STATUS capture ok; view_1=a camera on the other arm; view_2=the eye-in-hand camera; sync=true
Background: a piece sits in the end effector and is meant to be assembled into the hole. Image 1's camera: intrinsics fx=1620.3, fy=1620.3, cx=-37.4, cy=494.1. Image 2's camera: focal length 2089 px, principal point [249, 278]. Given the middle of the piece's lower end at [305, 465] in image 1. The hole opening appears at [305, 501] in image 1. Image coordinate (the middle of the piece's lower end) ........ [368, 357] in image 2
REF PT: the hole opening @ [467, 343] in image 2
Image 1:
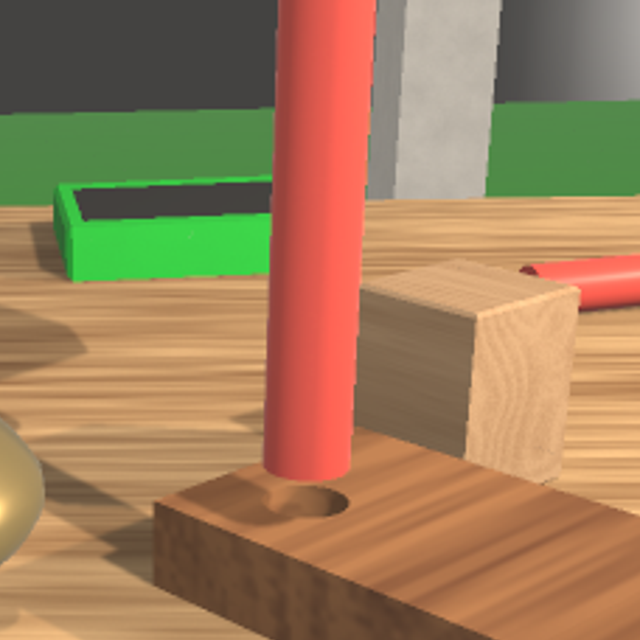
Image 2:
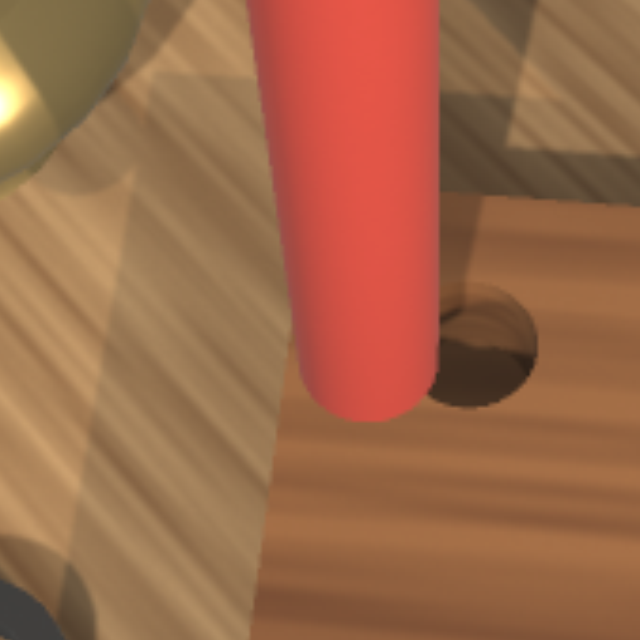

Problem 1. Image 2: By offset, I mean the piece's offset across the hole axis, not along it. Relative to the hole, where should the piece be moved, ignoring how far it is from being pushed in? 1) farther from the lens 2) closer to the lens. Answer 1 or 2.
1
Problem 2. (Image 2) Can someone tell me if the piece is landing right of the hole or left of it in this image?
It's landing left of it.
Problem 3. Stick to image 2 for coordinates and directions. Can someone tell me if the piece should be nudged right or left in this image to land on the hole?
It should be nudged right.
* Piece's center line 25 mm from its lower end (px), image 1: [313, 301]
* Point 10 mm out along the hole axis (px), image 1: [308, 441]
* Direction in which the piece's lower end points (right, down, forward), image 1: [0.04, 0.92, 0.38]
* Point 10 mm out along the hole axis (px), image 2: [469, 298]
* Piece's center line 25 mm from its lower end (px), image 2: [359, 230]
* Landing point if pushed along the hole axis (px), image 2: [371, 402]
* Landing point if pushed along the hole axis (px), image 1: [302, 529]
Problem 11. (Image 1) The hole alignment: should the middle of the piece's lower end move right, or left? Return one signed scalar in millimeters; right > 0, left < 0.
0.2
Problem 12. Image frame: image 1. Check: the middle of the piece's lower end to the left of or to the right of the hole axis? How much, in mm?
0.2 mm left
